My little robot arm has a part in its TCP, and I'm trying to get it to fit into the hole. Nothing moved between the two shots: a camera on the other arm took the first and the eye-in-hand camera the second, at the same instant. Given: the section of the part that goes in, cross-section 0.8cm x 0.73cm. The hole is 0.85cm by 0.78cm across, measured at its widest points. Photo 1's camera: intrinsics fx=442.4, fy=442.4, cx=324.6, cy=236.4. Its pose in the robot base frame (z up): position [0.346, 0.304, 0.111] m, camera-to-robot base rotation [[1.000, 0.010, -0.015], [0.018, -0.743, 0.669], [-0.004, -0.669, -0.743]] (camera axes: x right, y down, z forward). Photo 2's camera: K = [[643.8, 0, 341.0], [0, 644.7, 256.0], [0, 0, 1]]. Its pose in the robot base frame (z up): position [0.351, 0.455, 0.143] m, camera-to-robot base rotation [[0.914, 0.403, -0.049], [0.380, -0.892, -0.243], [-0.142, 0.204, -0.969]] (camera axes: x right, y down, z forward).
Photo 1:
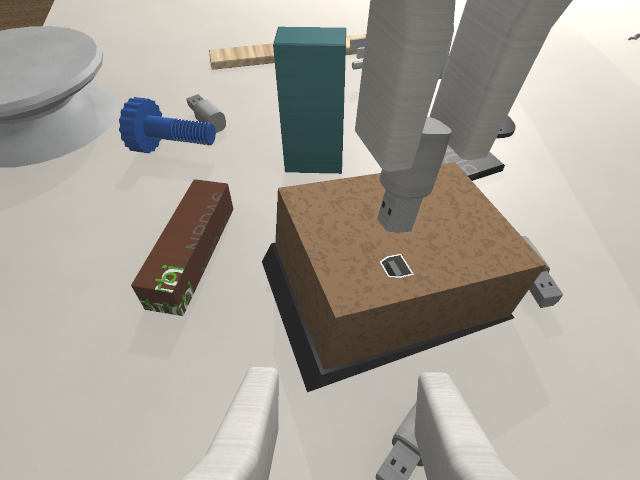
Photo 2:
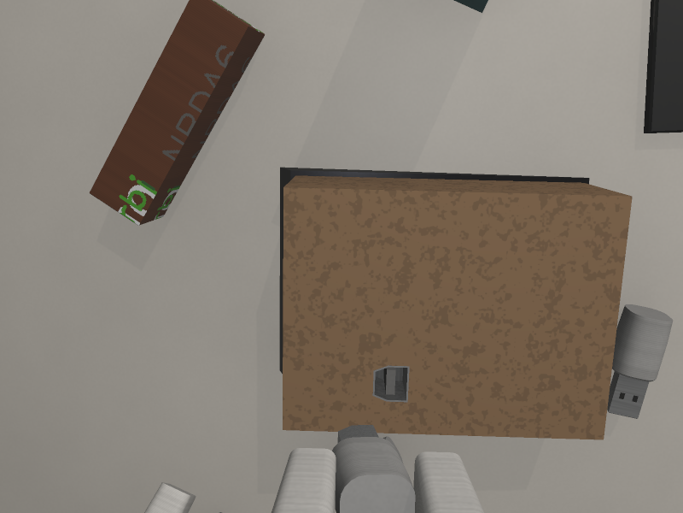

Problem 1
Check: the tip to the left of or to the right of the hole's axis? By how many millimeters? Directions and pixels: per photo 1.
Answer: 4.6 mm left
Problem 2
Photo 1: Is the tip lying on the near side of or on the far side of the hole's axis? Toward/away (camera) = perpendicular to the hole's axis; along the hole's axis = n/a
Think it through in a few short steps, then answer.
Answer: Photo 1: tip at (392,224), hole at (395,266)
Photo 2: tip at (355,443), hole at (390,383)
Let g be the gap along the axis, d the offset away from photo 1's camera, and s the offset to the right in photo 1
s ≈ -4.6 mm
In photo 1 it looks 10.7 mm out along the axis: 0.69 g + 0.73 d + 0.02 s = 10.7
In photo 2 it looks 11.1 mm out along the axis: 0.4 g - 0.6 d + 0.69 s = 11.1
Solving: g = 23.9 mm, d = -7.8 mm
Answer: near side
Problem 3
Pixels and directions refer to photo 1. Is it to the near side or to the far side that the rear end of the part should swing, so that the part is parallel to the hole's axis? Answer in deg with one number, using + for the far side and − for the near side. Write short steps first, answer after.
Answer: If it were straight, the part would be seen about 48° from end-on
It's seen about 59° from end-on
Its rear end leans 59 - 48 = 11° to the far side, so its tip points to the near side
Answer: -11
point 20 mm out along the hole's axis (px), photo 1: (410,222)
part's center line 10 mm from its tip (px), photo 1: (402,193)
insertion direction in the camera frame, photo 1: [-0.11, 0.70, 0.71]
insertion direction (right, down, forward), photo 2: [0.02, -0.21, 0.98]
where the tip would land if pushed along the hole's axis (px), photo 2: (355,394)
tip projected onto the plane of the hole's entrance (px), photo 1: (376,279)
